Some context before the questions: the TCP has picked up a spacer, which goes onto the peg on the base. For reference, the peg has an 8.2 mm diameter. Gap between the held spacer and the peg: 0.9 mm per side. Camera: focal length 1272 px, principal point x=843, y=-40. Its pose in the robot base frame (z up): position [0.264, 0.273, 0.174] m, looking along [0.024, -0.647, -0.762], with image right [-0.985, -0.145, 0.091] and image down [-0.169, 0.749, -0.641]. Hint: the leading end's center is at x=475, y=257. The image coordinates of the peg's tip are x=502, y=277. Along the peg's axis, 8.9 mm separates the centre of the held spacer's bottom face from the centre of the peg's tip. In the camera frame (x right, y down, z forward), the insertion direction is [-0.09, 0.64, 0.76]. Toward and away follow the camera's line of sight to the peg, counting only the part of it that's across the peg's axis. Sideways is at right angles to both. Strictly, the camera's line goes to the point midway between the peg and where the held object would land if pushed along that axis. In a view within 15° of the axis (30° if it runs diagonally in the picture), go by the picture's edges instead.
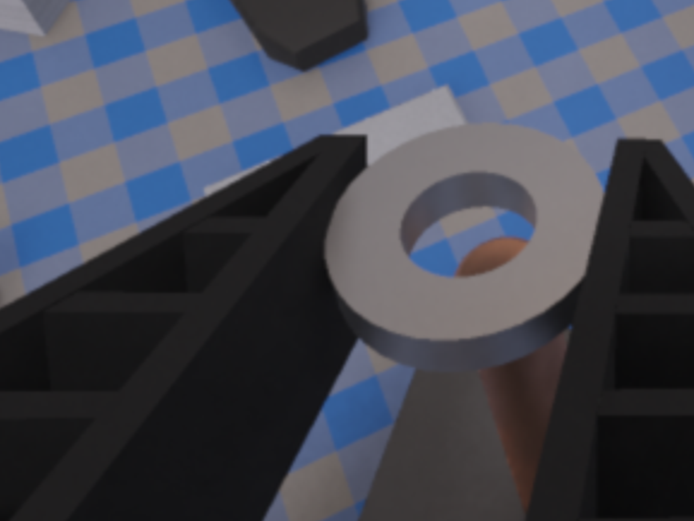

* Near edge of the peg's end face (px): x=512, y=314
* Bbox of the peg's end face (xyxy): [458, 239, 544, 316]
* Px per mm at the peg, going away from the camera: 10.7
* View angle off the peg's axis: 27.3°
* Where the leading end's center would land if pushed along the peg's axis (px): x=489, y=307

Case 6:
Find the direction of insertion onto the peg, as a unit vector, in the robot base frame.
[0.00, 0.00, -1.00]

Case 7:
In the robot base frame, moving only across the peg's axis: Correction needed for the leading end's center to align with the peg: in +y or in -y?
-y

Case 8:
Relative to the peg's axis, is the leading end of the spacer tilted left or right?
Left

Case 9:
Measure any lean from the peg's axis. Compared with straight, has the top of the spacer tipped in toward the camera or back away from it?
It has tipped 9.7 degrees back away from the camera.

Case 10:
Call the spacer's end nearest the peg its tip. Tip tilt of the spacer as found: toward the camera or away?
As found, the tip is tilted 9.7° toward the camera.

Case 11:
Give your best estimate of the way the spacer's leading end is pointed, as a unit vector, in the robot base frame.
[-0.04, 0.17, -0.98]

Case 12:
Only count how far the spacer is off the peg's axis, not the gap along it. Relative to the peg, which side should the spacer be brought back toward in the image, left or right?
Right

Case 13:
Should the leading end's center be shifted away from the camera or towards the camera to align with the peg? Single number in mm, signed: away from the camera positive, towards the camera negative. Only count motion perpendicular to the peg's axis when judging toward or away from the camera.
2

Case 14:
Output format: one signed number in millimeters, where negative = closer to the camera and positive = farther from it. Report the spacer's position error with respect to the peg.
-2
